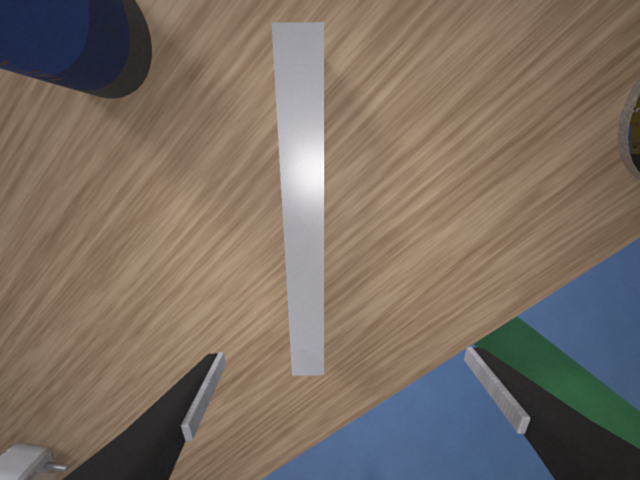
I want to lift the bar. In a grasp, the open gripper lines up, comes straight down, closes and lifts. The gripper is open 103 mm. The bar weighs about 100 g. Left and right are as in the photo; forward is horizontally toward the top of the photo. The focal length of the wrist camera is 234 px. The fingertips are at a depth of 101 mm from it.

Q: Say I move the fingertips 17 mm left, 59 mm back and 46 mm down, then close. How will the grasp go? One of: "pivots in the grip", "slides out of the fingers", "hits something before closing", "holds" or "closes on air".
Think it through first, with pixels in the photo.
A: Open fingertips: (236, 372) and (384, 369)
Their height above the table: 19 mm
Way in: clear.
Between the pads: nothing. They close 7 mm to the side of it.
Answer: closes on air
